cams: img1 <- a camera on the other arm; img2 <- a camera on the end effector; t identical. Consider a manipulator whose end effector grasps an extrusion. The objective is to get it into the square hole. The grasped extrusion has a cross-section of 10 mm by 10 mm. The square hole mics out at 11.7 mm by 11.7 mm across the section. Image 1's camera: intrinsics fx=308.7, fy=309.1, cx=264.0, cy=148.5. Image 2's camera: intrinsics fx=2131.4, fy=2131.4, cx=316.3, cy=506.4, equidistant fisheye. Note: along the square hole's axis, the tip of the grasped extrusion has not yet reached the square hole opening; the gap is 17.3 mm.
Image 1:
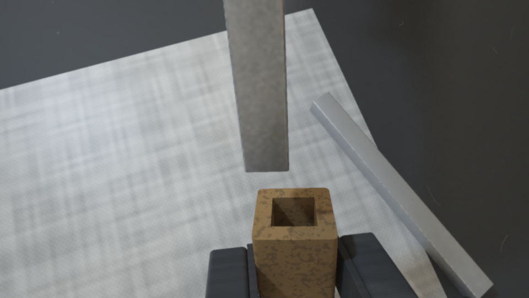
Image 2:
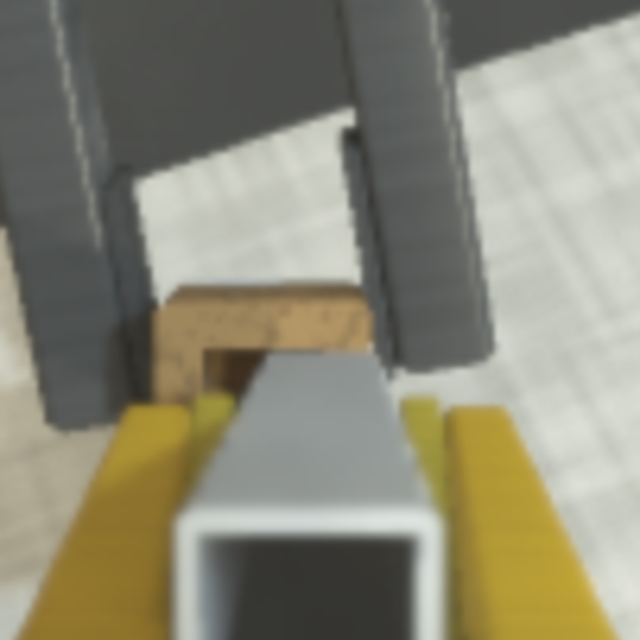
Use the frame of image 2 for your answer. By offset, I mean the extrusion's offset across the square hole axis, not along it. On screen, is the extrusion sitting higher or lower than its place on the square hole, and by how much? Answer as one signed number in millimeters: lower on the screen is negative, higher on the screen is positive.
+2 mm
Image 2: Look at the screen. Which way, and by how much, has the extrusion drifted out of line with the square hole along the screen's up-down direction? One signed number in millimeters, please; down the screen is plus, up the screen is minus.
-2 mm
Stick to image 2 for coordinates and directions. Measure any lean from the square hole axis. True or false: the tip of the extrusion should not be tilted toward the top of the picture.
False
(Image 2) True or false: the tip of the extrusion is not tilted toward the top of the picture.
True
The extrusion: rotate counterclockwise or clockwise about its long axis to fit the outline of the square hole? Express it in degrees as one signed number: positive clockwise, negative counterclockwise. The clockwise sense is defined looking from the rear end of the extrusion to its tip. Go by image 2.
0
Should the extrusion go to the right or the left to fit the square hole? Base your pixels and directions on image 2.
It should go to the left.
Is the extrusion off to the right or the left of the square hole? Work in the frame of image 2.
It's off to the right.
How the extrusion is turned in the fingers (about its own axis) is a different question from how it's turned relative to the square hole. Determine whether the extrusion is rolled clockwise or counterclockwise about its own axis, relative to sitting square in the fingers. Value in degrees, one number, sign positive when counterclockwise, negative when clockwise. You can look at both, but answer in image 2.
0
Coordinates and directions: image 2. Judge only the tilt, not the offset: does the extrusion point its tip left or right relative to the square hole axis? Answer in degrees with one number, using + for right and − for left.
0
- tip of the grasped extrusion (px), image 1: (267, 159)
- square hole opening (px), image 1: (293, 211)
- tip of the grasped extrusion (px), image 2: (322, 408)
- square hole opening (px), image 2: (263, 408)
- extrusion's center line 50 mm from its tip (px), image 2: (318, 472)
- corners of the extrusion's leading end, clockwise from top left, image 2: (265, 352), (379, 352), (378, 465), (265, 465)
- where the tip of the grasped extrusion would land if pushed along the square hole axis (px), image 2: (321, 384)
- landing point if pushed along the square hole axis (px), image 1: (272, 217)
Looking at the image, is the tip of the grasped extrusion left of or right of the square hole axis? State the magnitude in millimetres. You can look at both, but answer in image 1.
left, 6 mm
